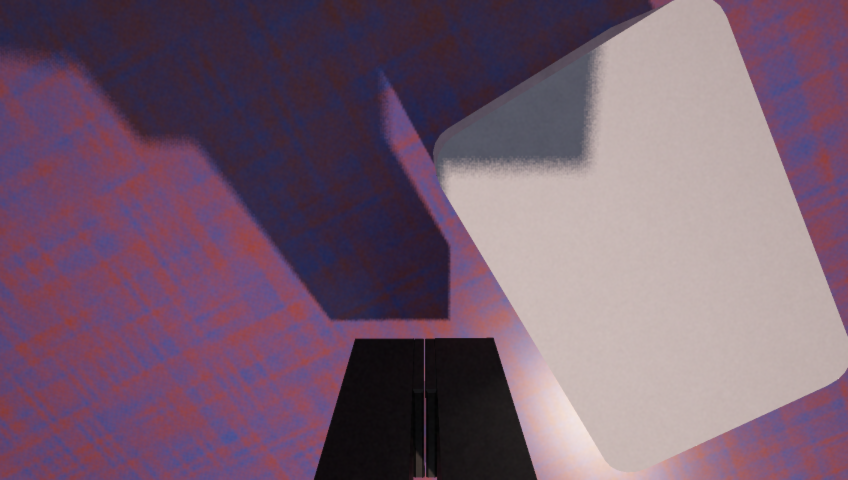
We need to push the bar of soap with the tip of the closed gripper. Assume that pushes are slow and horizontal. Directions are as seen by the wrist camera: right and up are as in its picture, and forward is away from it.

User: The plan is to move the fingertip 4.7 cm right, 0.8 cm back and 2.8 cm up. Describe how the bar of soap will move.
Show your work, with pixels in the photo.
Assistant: The push goes from (424, 376) to (651, 252).
In the photo, it goes mostly right.
The center of mass is at (628, 250). Projected to the push's height, it's at (640, 258).
The push's line passes through the center of mass.
Pushing right, through the center of mass, slides it with almost no turn.
Answer: It slides along with almost no turn.

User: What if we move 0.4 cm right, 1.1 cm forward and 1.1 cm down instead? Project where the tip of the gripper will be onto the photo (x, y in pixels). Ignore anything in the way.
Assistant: (439, 407)
